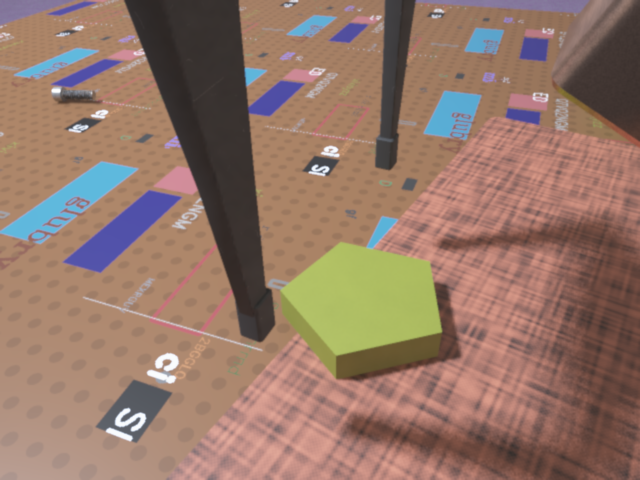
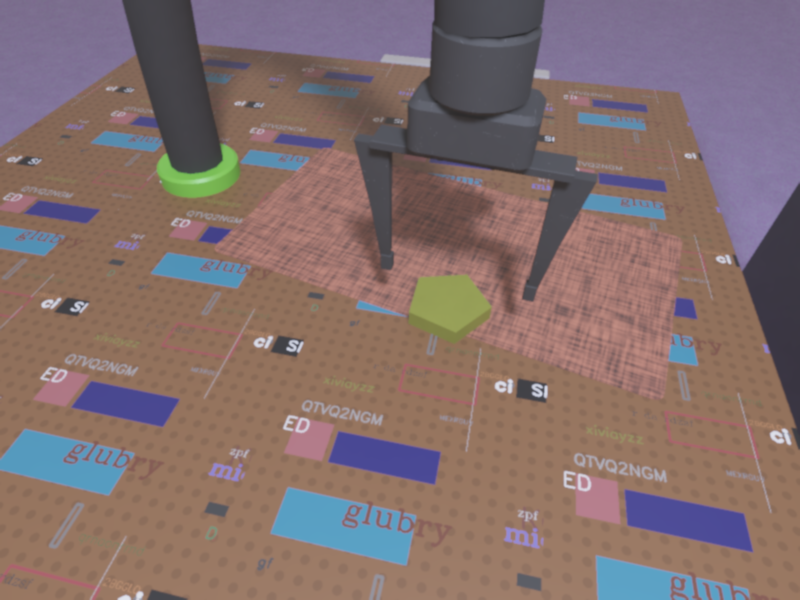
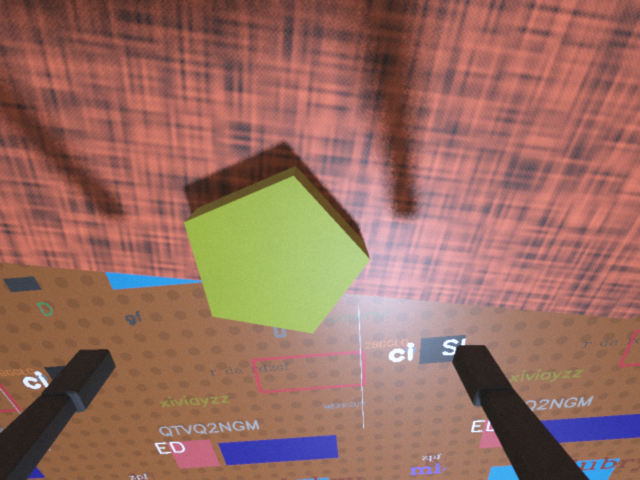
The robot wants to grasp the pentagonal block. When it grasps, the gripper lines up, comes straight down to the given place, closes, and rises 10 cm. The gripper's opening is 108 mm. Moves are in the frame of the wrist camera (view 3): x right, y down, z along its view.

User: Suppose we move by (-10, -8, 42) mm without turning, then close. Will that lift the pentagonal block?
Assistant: Yes

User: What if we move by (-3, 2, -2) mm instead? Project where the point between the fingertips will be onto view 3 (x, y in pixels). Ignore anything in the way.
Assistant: (274, 365)

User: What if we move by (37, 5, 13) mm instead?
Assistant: (391, 355)

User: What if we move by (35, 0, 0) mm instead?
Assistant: (395, 355)

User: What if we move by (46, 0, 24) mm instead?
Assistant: (407, 333)
